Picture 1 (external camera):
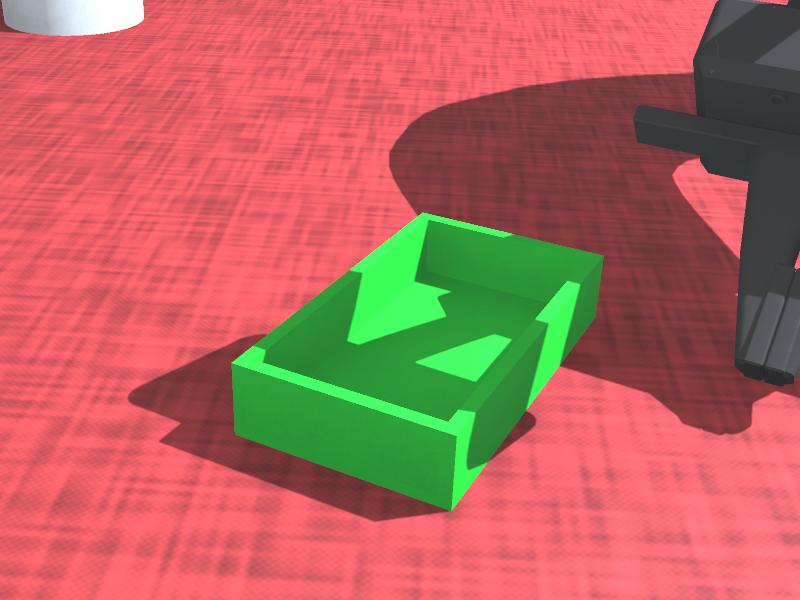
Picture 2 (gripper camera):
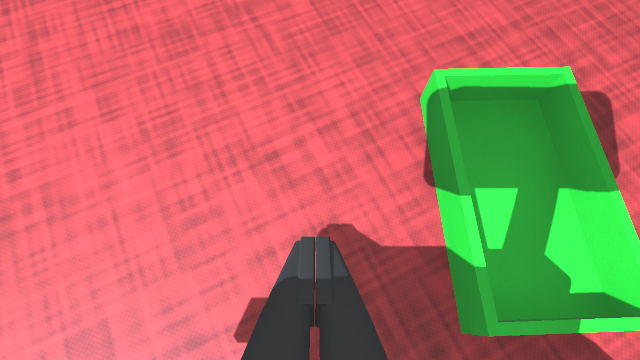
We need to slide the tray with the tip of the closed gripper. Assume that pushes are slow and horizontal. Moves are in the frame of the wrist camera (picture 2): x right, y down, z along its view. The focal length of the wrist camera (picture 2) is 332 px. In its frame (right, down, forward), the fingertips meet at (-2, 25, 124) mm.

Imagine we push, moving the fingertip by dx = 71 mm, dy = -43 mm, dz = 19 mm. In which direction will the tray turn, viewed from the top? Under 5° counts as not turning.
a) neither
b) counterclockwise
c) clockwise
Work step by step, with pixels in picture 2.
The push goes from (315, 247) to (481, 138).
In picture 2, it goes mostly right.
The center of mass is at (515, 191). Projected to the push's height, it's at (524, 186).
The push's line passes above the center of mass.
Pushing right, above the center of mass, turns it clockwise.
Answer: c
